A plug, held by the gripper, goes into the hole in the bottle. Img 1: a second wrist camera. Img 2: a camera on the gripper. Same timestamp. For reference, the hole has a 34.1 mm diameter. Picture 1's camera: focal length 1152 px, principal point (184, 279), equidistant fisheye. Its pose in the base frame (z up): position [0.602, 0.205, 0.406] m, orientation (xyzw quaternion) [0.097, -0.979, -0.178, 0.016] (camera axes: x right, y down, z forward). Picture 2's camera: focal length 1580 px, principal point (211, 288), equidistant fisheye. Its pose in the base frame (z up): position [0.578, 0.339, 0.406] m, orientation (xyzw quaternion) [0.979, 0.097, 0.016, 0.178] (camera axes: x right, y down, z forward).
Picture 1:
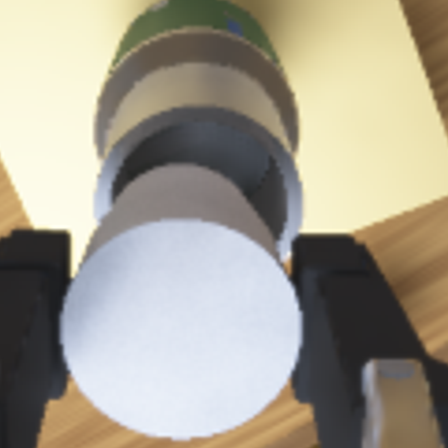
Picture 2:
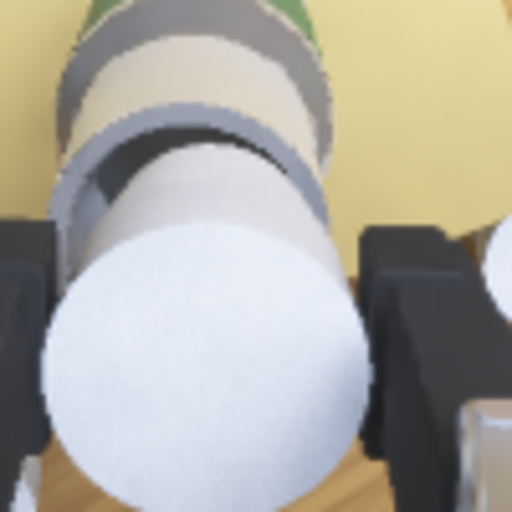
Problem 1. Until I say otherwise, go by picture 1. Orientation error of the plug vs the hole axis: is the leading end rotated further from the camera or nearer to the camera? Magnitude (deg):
0 degrees
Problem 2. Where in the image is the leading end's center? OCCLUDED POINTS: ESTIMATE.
(181, 235)
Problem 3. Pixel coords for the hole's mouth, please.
(198, 207)
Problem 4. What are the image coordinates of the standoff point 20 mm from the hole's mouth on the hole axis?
(199, 241)
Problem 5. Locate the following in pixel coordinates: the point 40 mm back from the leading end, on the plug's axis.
(181, 318)
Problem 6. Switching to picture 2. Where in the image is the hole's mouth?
(187, 242)
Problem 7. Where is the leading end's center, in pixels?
(210, 242)
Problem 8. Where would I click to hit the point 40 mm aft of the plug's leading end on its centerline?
(207, 358)
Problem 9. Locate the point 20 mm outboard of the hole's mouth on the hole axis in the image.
(184, 292)
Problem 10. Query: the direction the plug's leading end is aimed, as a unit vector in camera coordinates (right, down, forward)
[0.01, -0.35, 0.94]
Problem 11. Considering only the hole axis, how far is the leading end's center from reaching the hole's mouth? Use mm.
8 mm
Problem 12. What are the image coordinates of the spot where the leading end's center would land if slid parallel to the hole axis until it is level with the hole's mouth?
(211, 223)
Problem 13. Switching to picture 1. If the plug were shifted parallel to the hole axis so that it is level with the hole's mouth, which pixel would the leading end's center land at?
(181, 221)
